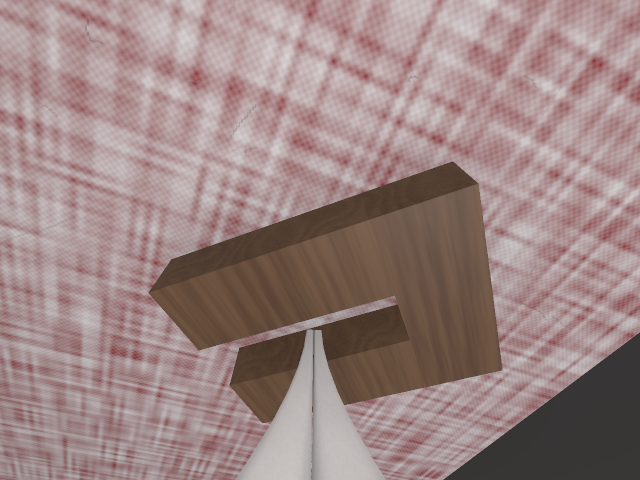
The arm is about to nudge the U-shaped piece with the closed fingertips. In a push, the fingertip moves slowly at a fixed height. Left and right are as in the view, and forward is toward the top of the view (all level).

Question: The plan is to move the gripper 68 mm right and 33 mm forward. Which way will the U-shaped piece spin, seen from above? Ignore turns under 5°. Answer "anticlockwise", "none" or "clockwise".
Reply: none

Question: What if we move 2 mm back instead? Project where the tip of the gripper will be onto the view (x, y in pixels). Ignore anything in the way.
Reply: [313, 341]

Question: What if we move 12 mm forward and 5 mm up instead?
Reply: [313, 322]

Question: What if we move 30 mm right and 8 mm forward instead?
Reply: [399, 319]

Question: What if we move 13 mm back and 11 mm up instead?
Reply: [313, 387]
